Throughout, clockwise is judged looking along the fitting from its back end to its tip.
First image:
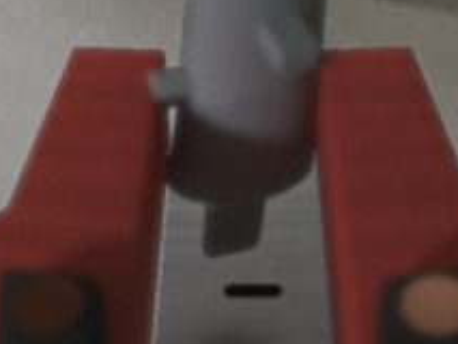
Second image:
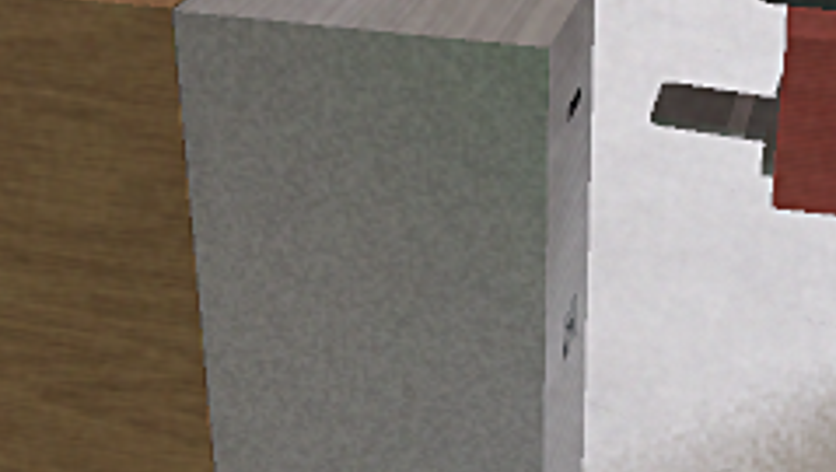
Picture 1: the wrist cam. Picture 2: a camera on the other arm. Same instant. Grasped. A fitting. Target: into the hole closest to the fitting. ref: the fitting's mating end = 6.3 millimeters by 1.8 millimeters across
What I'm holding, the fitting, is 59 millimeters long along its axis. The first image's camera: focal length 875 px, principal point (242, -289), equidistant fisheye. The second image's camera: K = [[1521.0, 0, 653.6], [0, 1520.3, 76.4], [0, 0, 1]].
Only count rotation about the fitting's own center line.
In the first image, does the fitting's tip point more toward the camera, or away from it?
away

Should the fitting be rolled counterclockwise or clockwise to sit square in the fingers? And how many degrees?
clockwise, 20.2 degrees

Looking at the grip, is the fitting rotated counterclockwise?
yes
